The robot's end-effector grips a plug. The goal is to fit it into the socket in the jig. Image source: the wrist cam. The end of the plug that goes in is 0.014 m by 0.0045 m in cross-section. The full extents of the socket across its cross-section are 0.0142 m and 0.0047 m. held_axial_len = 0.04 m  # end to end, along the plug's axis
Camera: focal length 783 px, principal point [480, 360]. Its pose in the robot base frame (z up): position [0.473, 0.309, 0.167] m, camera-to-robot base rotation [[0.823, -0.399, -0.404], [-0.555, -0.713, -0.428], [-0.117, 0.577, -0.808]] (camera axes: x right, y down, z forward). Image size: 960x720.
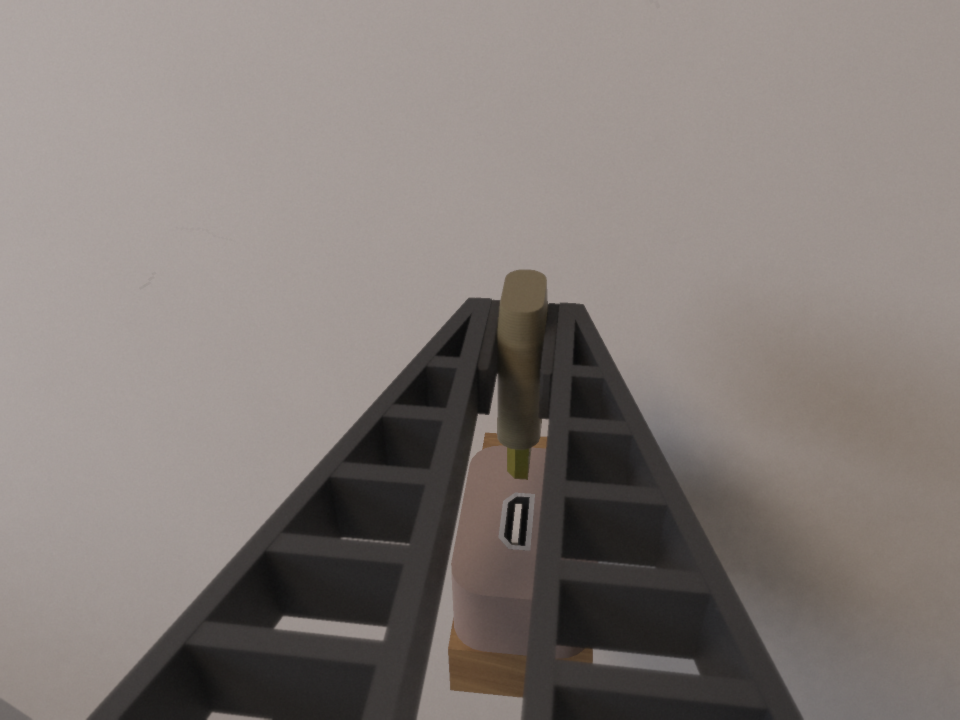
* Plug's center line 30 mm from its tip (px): [522, 336]
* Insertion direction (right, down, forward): [0.01, 0.81, 0.58]
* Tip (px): [519, 456]
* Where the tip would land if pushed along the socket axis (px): [518, 507]
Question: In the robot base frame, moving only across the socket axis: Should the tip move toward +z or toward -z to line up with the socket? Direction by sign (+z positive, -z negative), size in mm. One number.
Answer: 3.8
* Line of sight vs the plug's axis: 48 deg
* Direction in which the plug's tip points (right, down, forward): [0.01, 0.82, 0.57]
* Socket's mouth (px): [516, 520]
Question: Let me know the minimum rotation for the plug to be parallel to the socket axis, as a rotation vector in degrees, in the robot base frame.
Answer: [1, 0, 0]
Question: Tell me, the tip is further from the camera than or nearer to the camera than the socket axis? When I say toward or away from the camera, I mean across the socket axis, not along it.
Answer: Further
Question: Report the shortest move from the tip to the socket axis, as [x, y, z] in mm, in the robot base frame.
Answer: [-0.1, 0.1, 3.8]
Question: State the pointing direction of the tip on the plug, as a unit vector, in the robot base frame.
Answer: [-0.55, -0.84, 0.01]
